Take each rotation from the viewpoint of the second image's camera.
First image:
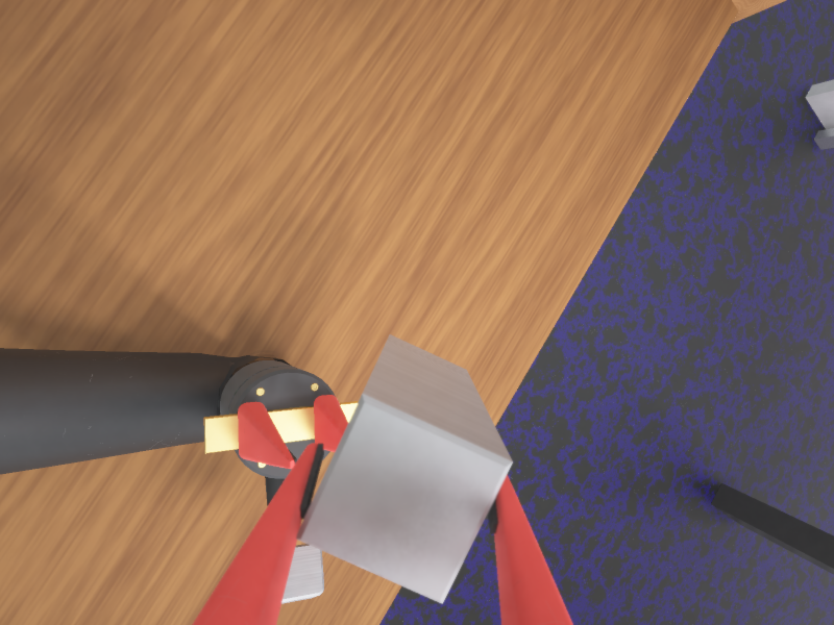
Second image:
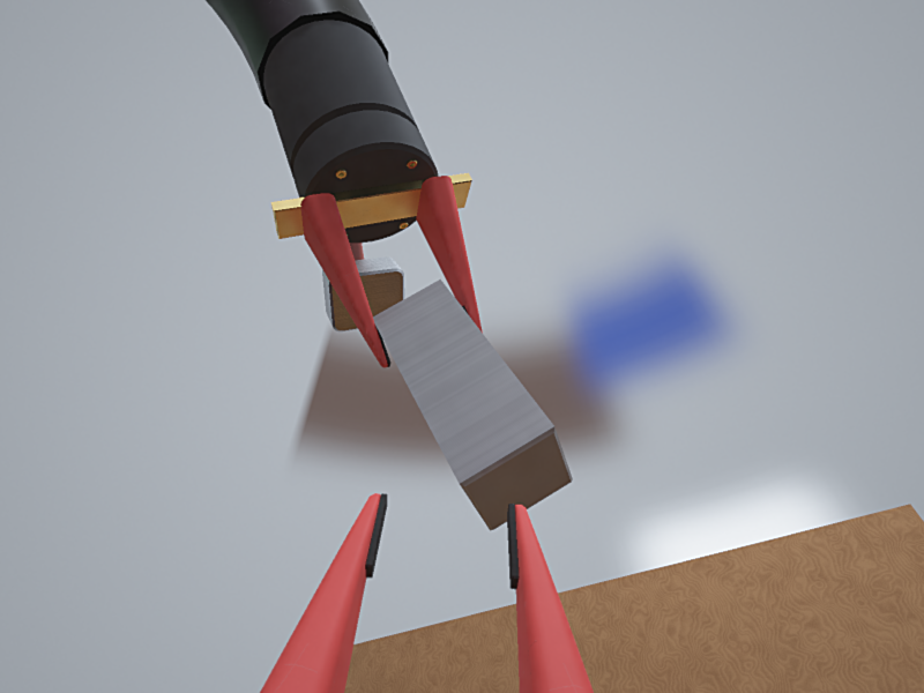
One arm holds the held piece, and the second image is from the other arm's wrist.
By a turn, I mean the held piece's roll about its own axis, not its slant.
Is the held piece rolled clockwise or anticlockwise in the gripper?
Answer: Anticlockwise
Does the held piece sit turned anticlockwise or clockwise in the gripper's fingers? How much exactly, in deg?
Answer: 20 deg anticlockwise
